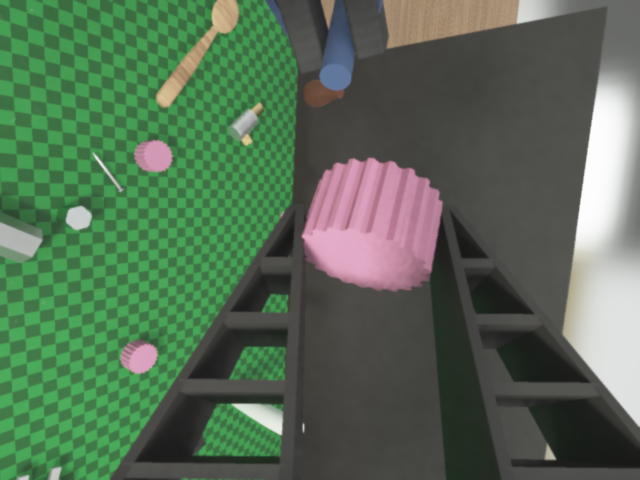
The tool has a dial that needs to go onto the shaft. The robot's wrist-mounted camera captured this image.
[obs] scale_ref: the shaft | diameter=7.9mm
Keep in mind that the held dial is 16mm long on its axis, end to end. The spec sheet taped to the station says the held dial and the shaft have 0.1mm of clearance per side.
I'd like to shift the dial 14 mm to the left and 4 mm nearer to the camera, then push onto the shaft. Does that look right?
No. Swing the dial's tail end 8° to the right, pivoting on its leading end. Then make that move, and guide it straight on.
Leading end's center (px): [378, 199]
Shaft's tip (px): [335, 77]
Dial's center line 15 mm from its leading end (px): [362, 260]
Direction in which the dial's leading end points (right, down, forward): [0.28, -0.86, 0.43]
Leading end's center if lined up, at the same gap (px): [317, 182]
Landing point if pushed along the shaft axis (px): [387, 94]
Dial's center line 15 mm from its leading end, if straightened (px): [373, 262]
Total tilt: 8°
